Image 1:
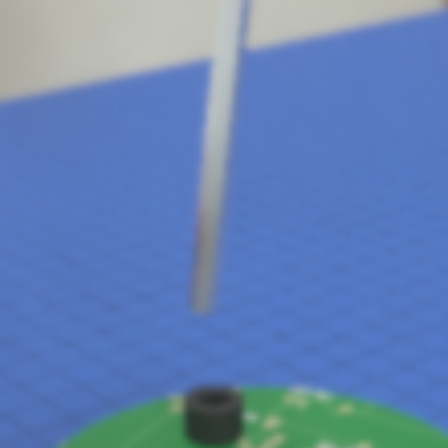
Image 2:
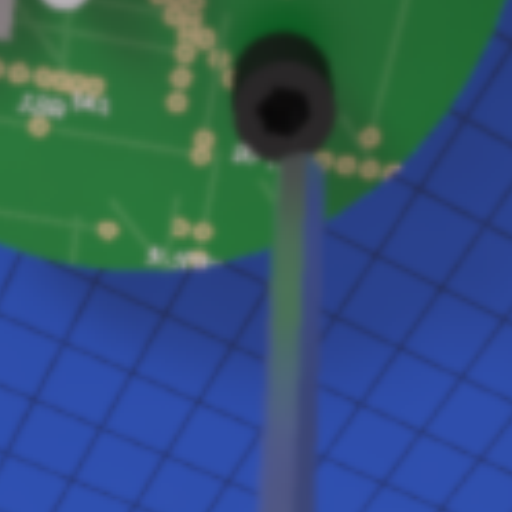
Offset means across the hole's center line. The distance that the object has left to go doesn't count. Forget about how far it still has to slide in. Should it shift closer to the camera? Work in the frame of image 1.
No

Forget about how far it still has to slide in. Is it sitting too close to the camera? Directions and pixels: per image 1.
Yes

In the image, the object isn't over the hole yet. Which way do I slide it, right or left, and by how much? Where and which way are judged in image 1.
Right, 2 mm

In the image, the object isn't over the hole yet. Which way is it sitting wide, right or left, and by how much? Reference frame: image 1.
Left, 2 mm

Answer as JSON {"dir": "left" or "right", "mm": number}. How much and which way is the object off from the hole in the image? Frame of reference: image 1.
{"dir": "left", "mm": 2}

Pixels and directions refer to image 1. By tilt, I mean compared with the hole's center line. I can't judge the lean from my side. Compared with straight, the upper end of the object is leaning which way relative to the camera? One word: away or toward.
away

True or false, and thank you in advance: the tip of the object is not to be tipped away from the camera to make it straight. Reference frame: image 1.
False

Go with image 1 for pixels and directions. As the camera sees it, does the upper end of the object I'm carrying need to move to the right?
No
